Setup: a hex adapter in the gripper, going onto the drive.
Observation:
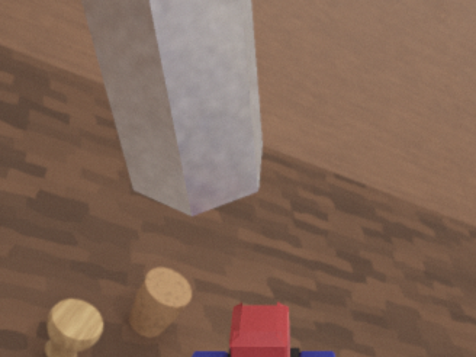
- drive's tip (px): (258, 318)
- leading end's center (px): (200, 168)
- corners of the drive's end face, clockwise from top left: (237, 301), (283, 301), (281, 335), (233, 335)
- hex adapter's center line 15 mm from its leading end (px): (177, 34)
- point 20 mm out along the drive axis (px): (244, 165)
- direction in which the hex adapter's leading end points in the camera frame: [0.00, 0.58, 0.82]
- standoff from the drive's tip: 13.4 mm
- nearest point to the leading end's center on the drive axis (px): (249, 223)
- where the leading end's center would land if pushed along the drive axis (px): (214, 264)

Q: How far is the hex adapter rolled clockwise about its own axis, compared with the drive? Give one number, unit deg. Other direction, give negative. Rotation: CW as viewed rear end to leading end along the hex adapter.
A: 0.7

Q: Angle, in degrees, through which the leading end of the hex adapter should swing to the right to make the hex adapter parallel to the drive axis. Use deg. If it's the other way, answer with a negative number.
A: -0.8

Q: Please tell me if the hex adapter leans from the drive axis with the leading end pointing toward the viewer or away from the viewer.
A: away

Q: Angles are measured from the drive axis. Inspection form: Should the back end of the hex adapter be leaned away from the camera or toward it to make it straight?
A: The back end should be leaned 5.3° away from the camera.

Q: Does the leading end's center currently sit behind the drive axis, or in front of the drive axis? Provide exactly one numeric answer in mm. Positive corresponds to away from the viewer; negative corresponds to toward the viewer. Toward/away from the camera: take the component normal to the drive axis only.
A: 9.6

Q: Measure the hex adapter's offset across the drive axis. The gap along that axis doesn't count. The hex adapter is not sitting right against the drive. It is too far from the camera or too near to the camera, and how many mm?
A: Too far from the camera, by 9.6 mm.
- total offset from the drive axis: 10.5 mm
